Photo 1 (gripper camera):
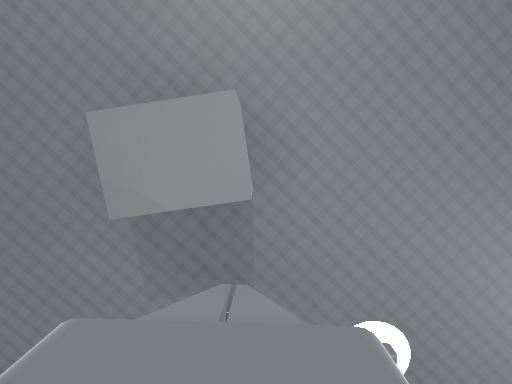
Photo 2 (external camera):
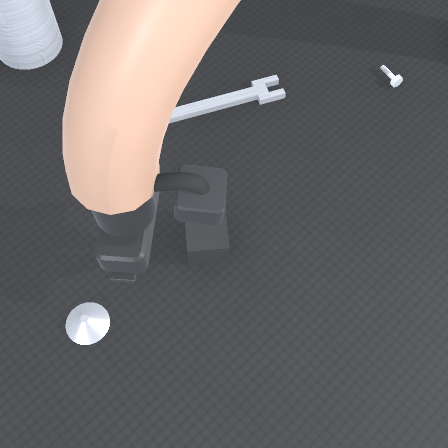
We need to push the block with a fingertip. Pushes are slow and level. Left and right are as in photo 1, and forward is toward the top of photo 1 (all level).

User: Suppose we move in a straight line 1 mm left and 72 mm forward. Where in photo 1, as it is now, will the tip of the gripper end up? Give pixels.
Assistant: (230, 147)

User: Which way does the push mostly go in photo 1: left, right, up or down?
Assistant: up

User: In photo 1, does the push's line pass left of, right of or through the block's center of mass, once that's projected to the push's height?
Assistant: Right of it

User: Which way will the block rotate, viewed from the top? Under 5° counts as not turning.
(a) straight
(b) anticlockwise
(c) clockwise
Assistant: b

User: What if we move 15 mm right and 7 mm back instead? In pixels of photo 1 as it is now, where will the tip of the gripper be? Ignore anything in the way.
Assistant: (263, 303)

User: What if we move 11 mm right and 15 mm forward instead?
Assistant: (255, 263)

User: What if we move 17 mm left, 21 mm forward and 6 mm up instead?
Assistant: (195, 255)
